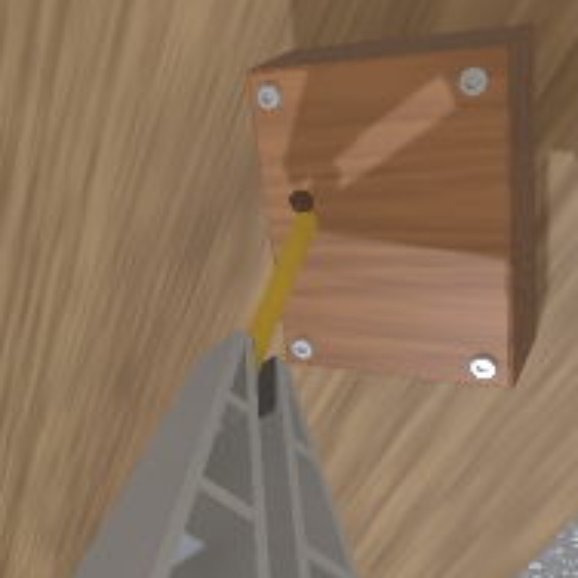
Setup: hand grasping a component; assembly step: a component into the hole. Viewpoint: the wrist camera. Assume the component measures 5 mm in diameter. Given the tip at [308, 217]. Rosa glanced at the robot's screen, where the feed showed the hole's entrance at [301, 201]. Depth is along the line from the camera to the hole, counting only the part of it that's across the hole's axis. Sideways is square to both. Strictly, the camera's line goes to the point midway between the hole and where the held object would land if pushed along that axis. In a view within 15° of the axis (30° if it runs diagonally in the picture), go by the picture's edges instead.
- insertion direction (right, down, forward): [0.52, -0.43, 0.74]
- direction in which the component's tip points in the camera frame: [0.38, -0.81, 0.45]
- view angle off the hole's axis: 31°
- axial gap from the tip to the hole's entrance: 5.7 mm
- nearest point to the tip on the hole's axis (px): [290, 210]
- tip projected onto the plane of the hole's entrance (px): [319, 208]
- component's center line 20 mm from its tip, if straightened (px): [266, 252]
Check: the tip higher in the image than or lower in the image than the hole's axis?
lower
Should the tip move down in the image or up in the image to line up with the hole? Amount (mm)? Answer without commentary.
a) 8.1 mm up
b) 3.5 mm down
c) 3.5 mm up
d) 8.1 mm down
c
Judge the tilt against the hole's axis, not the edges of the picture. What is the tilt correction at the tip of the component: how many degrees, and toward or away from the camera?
19° away from the camera
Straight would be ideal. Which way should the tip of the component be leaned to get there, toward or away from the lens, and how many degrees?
Away from the lens, 19°
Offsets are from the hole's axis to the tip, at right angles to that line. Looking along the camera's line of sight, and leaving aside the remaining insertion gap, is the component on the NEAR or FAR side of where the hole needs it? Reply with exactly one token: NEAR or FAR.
NEAR
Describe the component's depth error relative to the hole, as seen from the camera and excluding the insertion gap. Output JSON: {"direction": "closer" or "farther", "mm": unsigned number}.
{"direction": "closer", "mm": 2.5}
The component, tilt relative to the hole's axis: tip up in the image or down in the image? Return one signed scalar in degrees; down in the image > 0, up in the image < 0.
-23
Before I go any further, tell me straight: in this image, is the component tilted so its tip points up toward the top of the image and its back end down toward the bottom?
Yes
